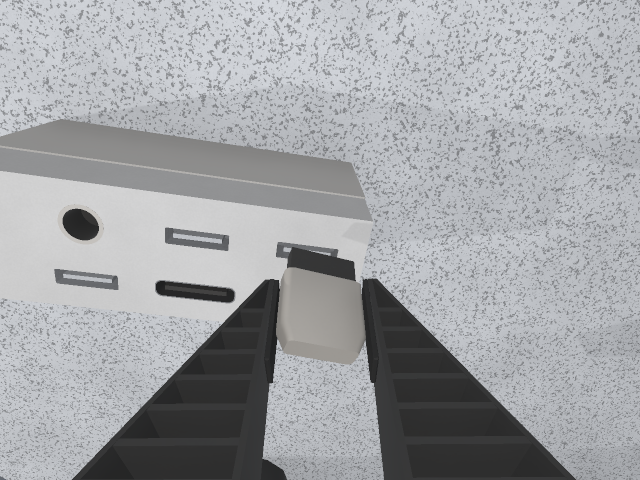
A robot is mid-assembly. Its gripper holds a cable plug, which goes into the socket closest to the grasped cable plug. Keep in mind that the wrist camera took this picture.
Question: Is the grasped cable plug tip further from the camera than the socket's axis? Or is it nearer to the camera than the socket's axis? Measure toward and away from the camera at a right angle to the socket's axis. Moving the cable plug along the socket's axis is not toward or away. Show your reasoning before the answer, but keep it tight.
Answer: Tip at x=321, y=259, socket at x=307, y=253
Gap along the axis ≈ 13.6 mm
Pushed straight in, it lands at x=319, y=243
Its miss has a component of 9.2 px nearer to the camera
Scale that way ≈ 2.14 px/mm
Offset = 9.2 / 2.14 = 4.3 mm
Final answer: Nearer

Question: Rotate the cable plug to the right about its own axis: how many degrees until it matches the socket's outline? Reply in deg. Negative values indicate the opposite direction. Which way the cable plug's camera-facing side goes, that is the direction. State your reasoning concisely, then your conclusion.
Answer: Across its tip, its midline runs from x=289, y=252 to x=351, y=266
Matched to the socket, that would run from x=288, y=255 to x=352, y=263
So it's rolled about 9° to the right
Final answer: -9

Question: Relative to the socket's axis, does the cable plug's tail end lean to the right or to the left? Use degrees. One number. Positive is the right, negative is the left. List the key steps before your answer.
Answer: Tip at x=321, y=259
30 mm back along its center line: x=321, y=326
If it were straight, that would be at x=324, y=305
The difference has a component of 4.0 px to the left
At about 3.13 px/mm, that's 4.0 / 3.13 = 1.3 mm
Its tail end leans asin(1.3 / 30) = 2° that way, so its tip points to the right
Final answer: -2

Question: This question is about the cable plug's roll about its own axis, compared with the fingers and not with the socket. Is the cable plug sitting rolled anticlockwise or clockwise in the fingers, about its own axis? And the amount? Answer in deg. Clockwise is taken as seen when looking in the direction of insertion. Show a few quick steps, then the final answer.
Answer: Across its tip, its midline runs from x=289, y=252 to x=351, y=266
Square in the fingers, that would run from x=288, y=259 to x=353, y=259
So it's rolled about 19° clockwise
Final answer: Clockwise, 19°

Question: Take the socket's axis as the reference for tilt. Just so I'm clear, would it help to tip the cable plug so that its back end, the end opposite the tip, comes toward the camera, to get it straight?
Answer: Yes

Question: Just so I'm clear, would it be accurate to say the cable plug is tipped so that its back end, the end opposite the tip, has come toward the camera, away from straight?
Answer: No

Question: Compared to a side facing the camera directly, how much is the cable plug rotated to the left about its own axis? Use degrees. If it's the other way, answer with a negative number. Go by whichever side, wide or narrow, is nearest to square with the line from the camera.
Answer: -19
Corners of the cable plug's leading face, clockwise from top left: x=292, y=246, x=354, y=261, x=348, y=271, x=287, y=257
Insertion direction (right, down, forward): [-0.03, -0.43, 0.90]
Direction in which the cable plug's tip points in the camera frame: [0.00, -0.68, 0.73]
